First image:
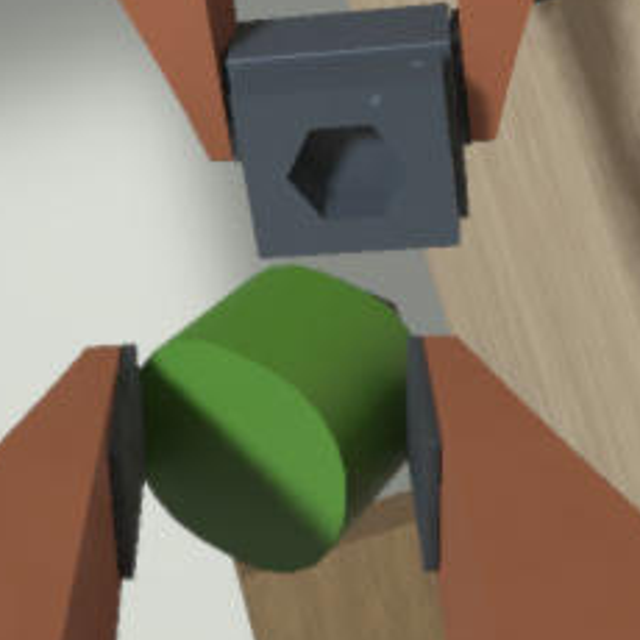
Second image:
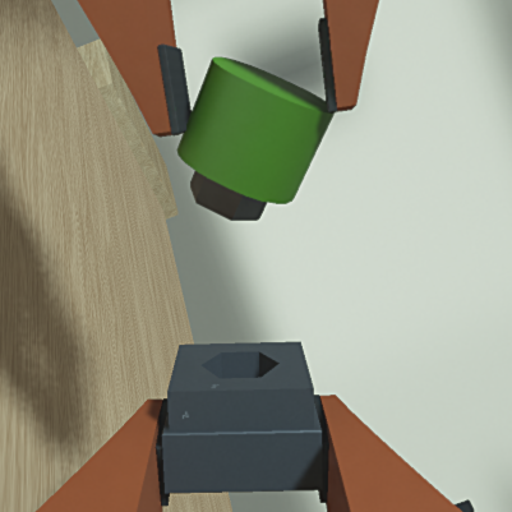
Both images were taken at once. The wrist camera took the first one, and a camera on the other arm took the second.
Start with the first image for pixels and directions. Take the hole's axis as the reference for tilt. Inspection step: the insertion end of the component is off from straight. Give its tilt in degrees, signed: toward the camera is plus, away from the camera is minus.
-8°
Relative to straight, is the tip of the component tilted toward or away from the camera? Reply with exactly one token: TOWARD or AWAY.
AWAY
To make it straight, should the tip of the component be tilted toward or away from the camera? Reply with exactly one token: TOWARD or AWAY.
TOWARD
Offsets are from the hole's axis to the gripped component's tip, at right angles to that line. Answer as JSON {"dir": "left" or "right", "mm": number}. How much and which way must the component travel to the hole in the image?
{"dir": "left", "mm": 2.9}
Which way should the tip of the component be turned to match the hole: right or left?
Left
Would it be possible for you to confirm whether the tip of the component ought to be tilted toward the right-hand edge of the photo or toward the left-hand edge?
It ought to be tilted toward the left-hand edge.
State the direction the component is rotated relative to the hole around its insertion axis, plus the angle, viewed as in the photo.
clockwise, 15°
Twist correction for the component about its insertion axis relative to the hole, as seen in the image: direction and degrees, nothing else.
counterclockwise 15°
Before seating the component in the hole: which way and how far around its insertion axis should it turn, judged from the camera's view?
counterclockwise 15°
